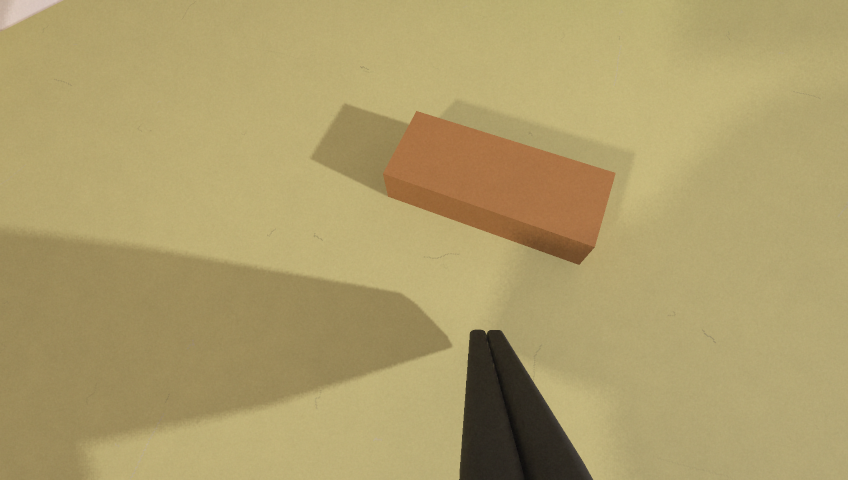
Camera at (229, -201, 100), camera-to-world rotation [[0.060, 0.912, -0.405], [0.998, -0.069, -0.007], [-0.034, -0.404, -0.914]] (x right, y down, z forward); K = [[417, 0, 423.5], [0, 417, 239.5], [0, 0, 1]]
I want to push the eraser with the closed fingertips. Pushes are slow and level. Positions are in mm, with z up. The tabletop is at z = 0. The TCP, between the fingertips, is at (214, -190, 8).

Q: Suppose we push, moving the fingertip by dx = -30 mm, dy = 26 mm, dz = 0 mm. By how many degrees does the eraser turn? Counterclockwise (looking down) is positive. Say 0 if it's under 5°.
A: 20
